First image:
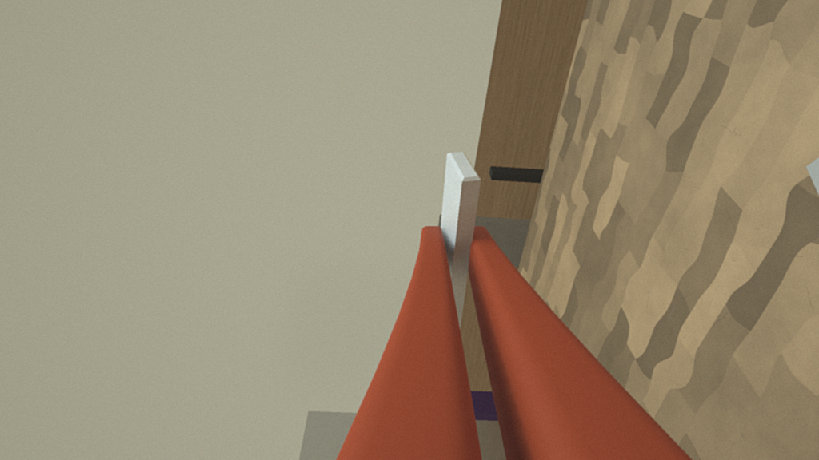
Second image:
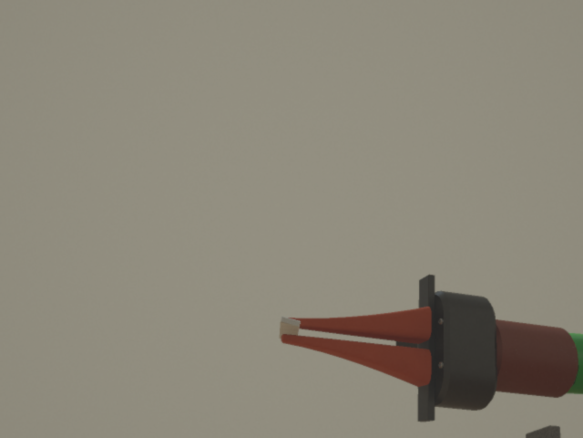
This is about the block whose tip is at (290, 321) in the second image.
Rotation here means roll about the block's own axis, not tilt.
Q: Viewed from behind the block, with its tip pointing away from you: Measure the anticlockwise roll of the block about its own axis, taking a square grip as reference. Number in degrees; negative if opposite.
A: +11.2

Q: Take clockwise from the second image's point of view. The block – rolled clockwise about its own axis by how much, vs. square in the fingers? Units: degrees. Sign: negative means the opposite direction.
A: +11.2

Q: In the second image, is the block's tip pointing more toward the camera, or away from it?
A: Toward

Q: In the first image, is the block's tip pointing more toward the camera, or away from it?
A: Away
